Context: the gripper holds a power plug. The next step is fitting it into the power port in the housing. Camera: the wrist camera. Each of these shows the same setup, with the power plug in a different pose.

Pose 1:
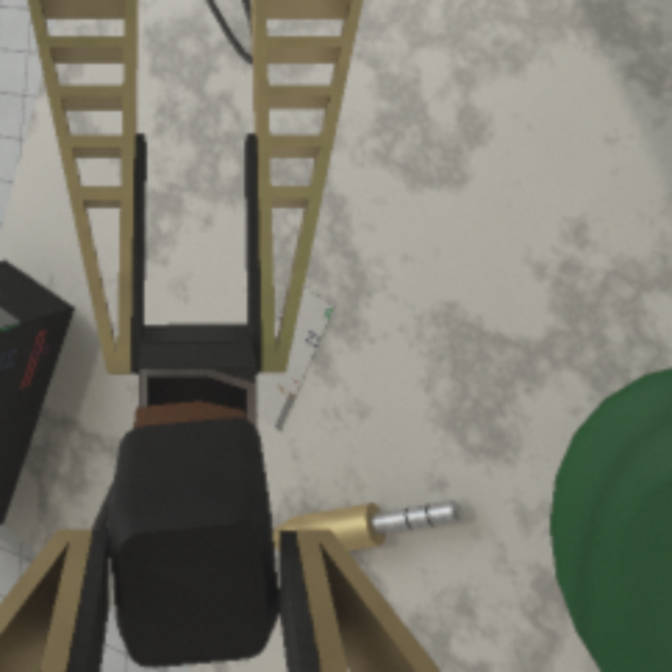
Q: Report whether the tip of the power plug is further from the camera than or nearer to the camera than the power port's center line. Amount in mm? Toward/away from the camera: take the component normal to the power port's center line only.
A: Nearer, 2 mm
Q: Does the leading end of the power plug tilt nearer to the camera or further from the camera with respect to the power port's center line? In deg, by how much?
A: Nearer, 2 degrees
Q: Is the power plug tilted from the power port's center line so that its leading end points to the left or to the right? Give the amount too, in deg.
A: Right, 1 degree
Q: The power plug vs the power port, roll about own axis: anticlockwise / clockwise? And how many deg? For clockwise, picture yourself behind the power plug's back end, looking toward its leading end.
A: Anticlockwise, 5 degrees
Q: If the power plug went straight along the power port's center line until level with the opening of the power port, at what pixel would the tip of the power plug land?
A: x=193, y=408

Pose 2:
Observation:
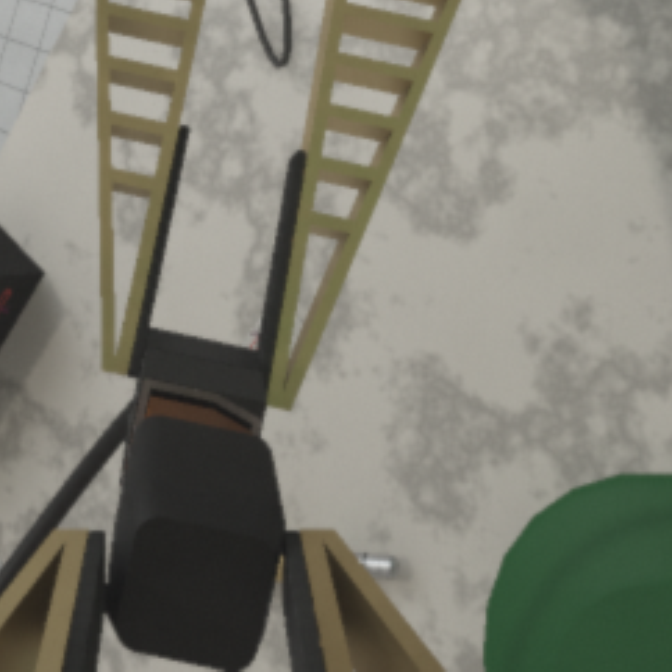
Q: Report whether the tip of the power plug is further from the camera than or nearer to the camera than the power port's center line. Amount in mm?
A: 0 mm
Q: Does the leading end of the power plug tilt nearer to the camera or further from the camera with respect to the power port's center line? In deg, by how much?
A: 0 degrees
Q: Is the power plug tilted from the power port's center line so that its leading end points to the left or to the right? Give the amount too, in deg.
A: 0 degrees
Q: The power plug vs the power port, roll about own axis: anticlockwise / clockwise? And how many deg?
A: 0 degrees
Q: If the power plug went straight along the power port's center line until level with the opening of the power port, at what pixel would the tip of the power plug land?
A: x=193, y=444

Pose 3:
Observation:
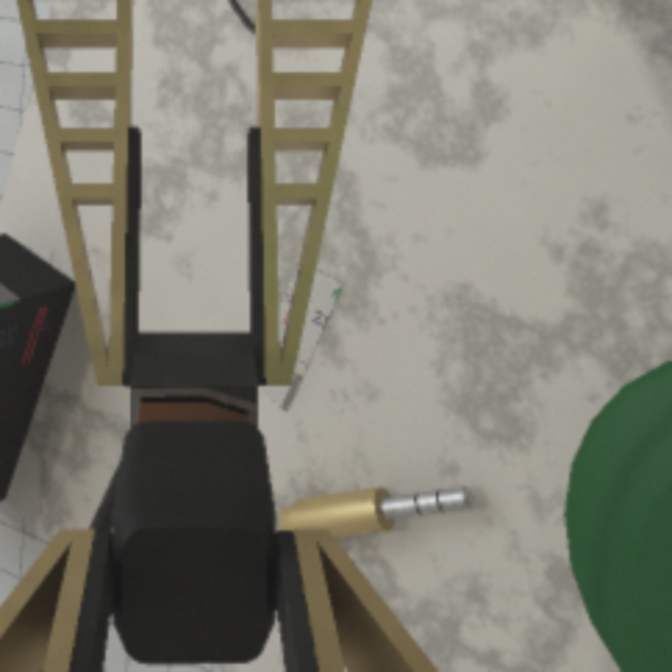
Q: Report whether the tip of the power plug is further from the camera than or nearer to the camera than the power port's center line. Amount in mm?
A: 0 mm
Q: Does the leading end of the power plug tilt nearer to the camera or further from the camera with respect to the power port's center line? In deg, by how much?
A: 0 degrees
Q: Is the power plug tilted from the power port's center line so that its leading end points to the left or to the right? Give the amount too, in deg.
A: 0 degrees
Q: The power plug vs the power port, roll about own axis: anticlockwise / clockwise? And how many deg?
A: 0 degrees
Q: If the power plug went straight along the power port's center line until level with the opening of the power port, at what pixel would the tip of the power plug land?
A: x=194, y=442

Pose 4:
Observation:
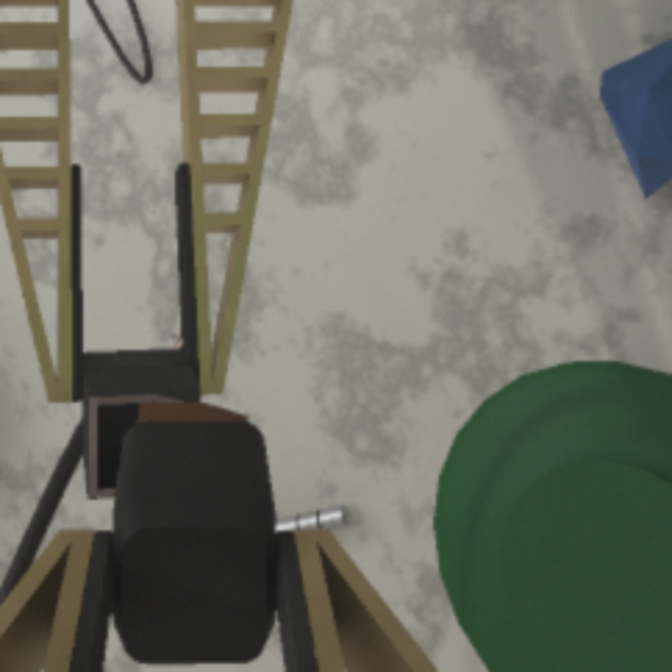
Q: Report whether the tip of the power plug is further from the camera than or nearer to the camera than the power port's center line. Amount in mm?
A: Nearer, 6 mm
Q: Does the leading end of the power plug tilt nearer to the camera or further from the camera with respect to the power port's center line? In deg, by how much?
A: 0 degrees
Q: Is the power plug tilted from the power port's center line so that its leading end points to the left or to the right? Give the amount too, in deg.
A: Right, 8 degrees
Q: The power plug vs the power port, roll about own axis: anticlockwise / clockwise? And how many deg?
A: 0 degrees
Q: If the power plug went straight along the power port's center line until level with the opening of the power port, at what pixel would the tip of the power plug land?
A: x=174, y=395

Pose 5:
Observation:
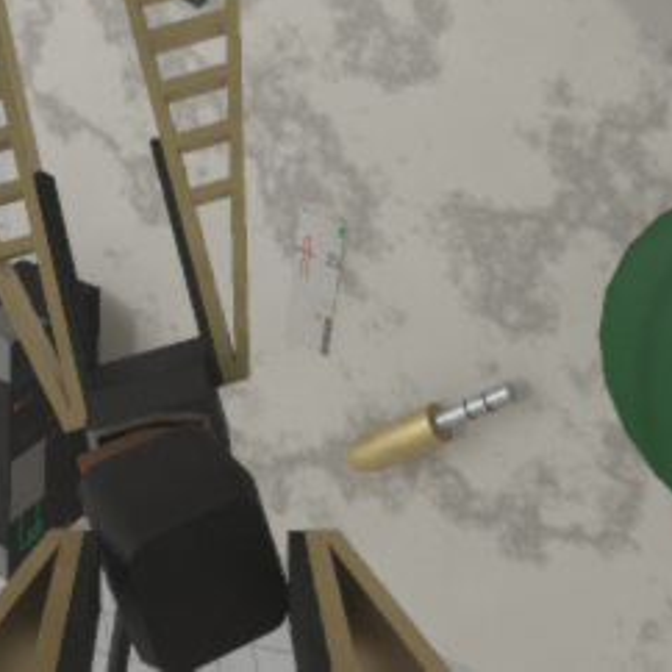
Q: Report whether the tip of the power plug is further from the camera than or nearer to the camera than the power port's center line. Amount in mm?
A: Nearer, 1 mm
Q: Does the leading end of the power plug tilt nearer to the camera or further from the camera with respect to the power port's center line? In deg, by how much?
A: Further, 11 degrees
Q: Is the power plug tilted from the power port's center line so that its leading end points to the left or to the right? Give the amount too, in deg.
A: Left, 13 degrees
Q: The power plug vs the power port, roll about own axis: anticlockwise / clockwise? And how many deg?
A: Anticlockwise, 2 degrees
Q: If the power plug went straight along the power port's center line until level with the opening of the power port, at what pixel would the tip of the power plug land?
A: x=143, y=460

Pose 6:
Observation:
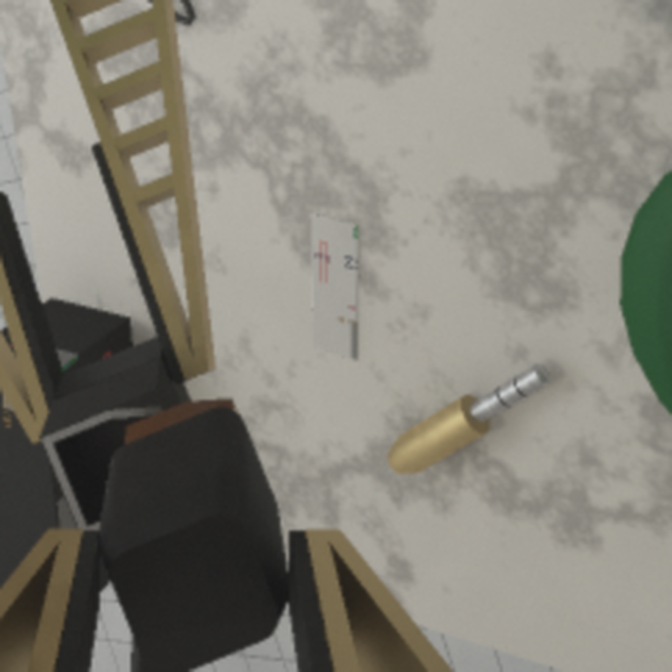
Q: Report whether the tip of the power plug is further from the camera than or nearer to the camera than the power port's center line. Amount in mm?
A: Nearer, 6 mm
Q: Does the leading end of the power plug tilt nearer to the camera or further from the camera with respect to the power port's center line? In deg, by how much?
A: Further, 1 degree
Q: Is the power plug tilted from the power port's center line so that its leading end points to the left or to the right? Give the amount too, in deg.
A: Left, 1 degree
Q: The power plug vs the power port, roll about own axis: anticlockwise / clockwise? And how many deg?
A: Clockwise, 1 degree
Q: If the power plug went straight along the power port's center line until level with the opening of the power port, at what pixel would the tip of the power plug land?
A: x=195, y=434
